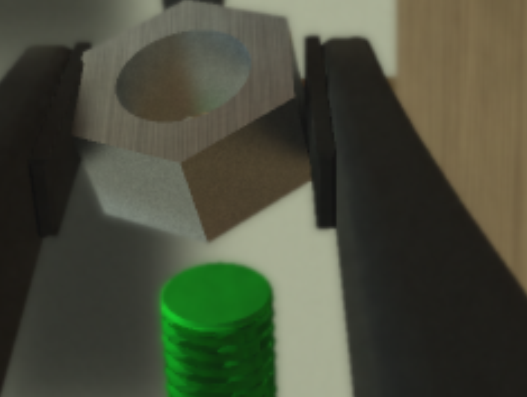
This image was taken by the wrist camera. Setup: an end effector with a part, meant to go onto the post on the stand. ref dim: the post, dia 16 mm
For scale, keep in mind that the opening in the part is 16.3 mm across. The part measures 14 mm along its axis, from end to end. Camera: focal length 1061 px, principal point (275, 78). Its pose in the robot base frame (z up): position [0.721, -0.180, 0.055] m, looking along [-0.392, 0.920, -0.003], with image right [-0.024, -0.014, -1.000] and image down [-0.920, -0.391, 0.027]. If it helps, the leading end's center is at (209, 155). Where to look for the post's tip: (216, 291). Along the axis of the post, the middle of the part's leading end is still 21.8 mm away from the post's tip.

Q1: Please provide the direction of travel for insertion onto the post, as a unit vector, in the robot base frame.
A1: [-1.00, 0.00, 0.00]
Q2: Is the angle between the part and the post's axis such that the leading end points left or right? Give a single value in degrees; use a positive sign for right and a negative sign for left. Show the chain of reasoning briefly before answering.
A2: Leading end at (209, 155)
10 mm back along its center line: (190, 96)
If it were straight, that would be at (205, 81)
The difference has a component of 15.4 px left
At about 8.34 px/mm, that's 15.4 / 8.34 = 1.8 mm
Its back end leans asin(1.8 / 10) = 10° that way, so its leading end points right
So: 10
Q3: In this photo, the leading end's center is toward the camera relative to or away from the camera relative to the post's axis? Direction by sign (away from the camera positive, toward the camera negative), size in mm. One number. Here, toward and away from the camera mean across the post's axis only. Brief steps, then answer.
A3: Leading end at (209, 155), post at (216, 291)
Gap along the axis ≈ 21.8 mm
Pushed straight on, it lands at (217, 301)
Its miss has a component of 10.0 px toward the camera
Scale that way ≈ 4.31 px/mm
Offset = 10.0 / 4.31 = 2.3 mm
So: -2.3
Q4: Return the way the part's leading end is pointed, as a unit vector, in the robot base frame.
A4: [-0.94, 0.29, -0.16]
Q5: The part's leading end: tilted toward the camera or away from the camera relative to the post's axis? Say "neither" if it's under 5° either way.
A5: away
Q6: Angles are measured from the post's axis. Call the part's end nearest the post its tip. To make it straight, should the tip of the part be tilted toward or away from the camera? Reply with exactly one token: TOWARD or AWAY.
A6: TOWARD
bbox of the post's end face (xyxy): [162, 261, 269, 323]
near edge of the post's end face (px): (218, 323)
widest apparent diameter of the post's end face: 107 px
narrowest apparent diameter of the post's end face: 61 px
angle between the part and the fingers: 75°
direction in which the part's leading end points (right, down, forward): [0.18, 0.75, 0.64]
